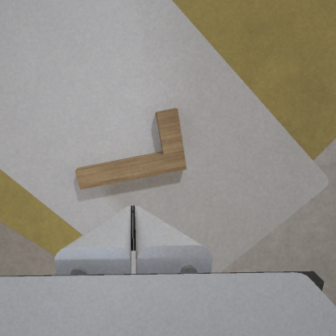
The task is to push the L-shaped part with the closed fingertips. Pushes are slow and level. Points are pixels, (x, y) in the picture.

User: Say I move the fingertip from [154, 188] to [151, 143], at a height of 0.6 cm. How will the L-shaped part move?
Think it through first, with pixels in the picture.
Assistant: In the picture, it goes mostly up.
The center of mass is at [140, 158].
The push's line passes right of the center of mass.
Pushing up, right of the center of mass, turns it counterclockwise.
Answer: It slides, and turns counterclockwise by about 30° (seen from above).
